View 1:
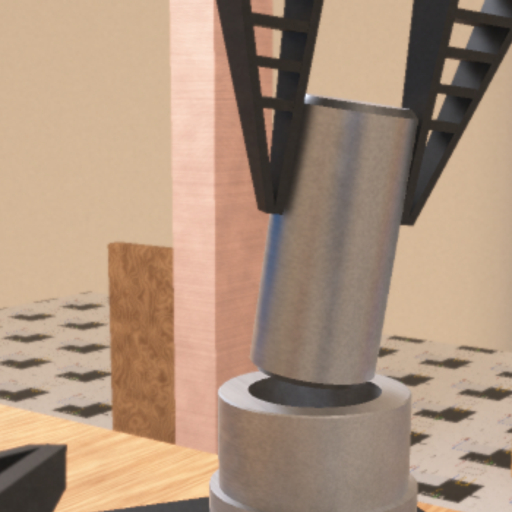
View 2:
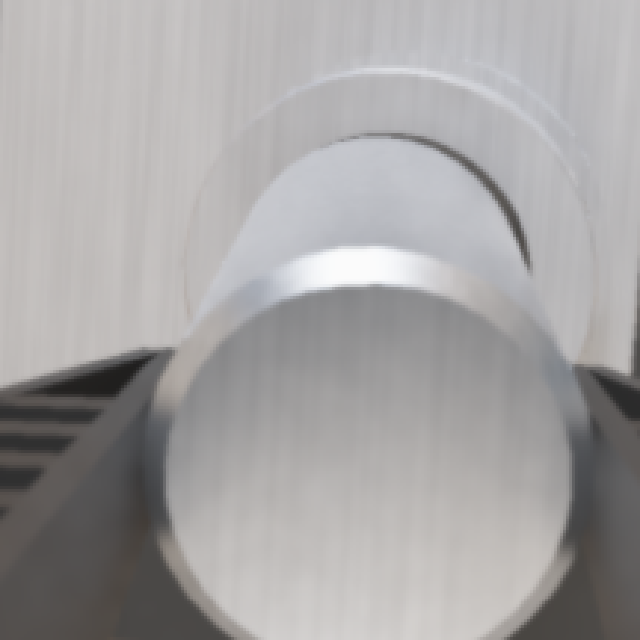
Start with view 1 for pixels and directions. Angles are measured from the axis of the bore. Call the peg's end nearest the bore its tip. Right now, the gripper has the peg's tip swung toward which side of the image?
Left
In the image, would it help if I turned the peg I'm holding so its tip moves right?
Yes
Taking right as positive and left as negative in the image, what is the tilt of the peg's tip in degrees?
-8°
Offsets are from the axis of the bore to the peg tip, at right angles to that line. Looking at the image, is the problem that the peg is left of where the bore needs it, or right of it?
It's left of it.
